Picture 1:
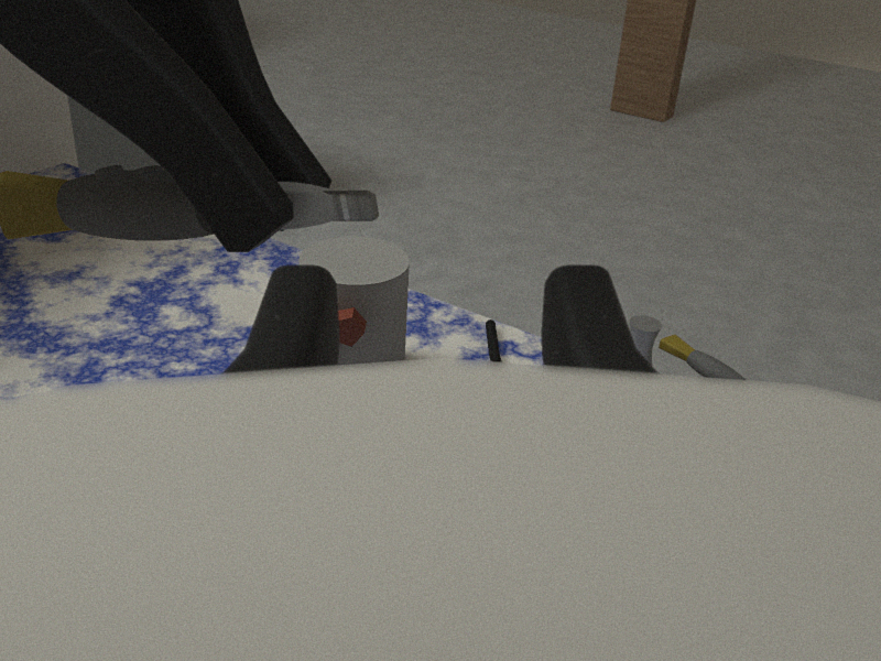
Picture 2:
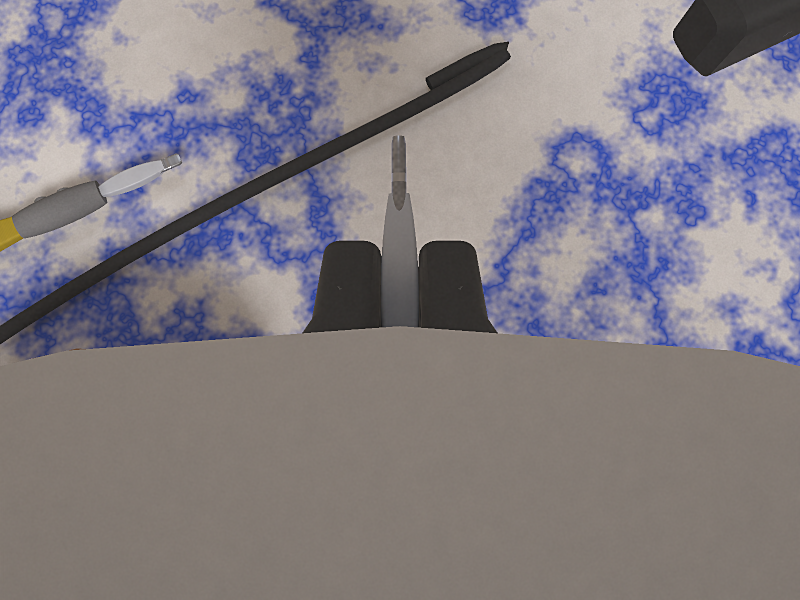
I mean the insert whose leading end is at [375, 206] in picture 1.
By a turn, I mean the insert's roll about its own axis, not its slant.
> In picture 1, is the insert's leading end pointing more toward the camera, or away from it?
Toward
